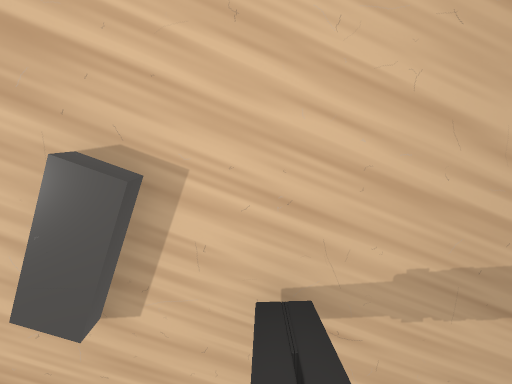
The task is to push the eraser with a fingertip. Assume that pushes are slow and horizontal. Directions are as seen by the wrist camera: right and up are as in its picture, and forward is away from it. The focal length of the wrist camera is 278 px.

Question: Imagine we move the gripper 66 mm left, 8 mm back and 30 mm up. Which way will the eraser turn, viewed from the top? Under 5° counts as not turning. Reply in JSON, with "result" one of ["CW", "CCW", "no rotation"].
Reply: {"result": "CCW"}

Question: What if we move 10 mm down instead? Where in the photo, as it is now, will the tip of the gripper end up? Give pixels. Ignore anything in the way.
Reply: (283, 346)

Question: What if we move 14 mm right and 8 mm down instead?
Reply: (323, 339)
